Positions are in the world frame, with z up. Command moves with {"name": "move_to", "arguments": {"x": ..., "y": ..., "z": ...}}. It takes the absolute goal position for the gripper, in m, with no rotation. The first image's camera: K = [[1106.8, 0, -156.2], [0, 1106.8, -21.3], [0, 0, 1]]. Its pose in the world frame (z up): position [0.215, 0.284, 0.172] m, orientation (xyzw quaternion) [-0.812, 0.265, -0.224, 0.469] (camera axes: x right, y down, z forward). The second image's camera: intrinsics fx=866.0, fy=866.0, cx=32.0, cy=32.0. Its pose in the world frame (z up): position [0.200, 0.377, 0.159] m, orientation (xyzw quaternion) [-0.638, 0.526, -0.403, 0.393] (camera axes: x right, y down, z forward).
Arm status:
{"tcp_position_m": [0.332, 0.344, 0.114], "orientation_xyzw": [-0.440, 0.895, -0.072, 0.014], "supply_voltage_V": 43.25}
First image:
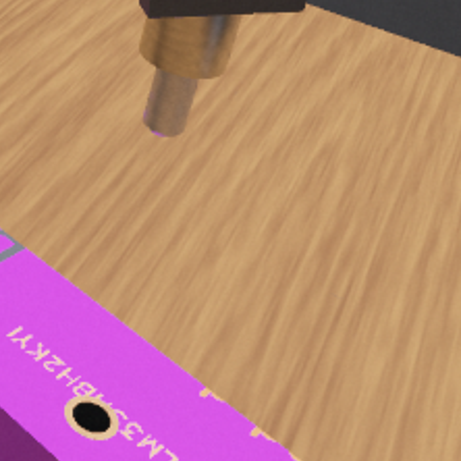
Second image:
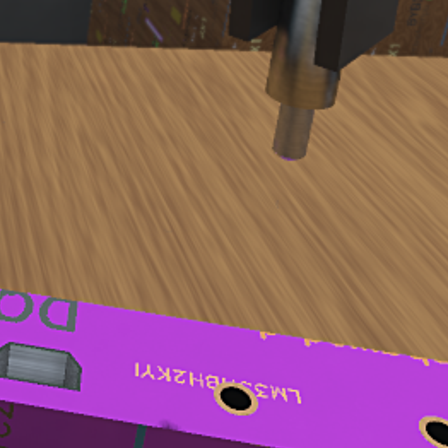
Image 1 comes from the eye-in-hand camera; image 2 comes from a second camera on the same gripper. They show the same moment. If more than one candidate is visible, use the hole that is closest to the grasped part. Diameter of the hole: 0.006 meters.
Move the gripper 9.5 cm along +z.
{"name": "move_to", "arguments": {"x": 0.332, "y": 0.344, "z": 0.209}}
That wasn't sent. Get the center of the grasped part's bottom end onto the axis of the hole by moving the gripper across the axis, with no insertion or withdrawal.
{"name": "move_to", "arguments": {"x": 0.334, "y": 0.342, "z": 0.114}}
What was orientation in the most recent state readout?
[-0.440, 0.895, -0.072, 0.014]
